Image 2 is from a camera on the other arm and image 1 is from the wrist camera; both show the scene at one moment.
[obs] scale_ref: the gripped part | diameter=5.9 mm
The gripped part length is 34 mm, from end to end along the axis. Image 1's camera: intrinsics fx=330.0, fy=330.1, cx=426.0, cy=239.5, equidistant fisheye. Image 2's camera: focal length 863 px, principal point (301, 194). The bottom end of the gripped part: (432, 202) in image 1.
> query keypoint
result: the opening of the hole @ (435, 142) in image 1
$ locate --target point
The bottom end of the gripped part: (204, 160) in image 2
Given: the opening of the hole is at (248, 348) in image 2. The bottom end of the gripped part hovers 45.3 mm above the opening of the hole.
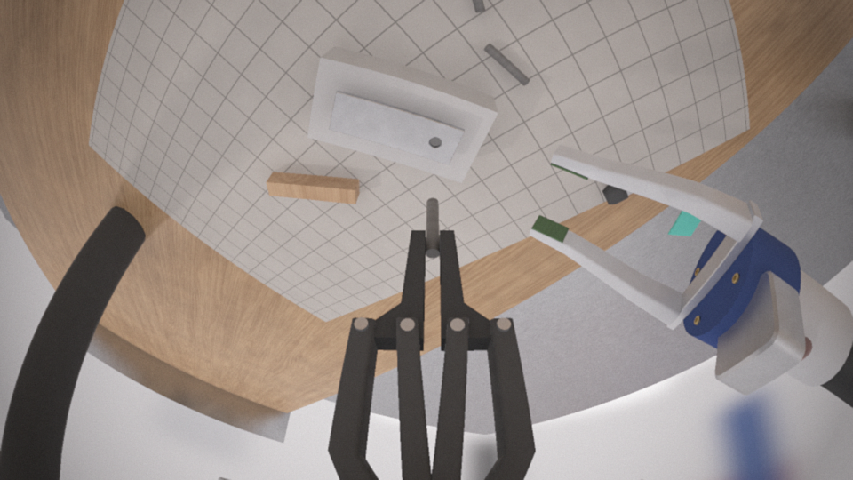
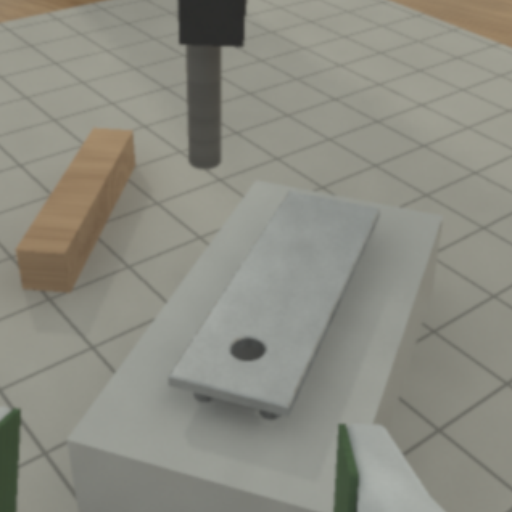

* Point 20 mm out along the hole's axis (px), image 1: (433, 161)
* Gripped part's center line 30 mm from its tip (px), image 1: (432, 247)
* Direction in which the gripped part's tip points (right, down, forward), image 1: [0.01, -0.71, 0.70]
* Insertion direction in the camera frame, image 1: [0.07, -0.73, 0.68]
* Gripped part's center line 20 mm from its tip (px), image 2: (203, 59)
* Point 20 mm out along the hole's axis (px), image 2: (247, 271)
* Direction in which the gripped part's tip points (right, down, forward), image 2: [-0.05, 0.82, 0.57]
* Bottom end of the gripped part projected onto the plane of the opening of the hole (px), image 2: (211, 350)
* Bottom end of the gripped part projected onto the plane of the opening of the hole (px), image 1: (436, 153)

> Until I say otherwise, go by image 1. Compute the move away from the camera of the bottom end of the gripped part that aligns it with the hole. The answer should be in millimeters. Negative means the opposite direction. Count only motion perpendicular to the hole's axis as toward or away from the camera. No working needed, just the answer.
-7.5

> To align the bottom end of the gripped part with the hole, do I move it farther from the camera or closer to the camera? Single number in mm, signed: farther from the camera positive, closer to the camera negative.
-7.5

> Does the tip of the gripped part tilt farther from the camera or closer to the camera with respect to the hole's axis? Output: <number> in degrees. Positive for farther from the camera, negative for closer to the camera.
2

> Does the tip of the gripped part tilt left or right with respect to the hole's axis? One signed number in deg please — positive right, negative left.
-3

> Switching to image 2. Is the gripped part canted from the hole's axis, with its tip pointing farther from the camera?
Yes

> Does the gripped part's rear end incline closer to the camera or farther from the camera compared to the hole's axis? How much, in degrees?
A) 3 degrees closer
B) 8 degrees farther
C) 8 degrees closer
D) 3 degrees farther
A
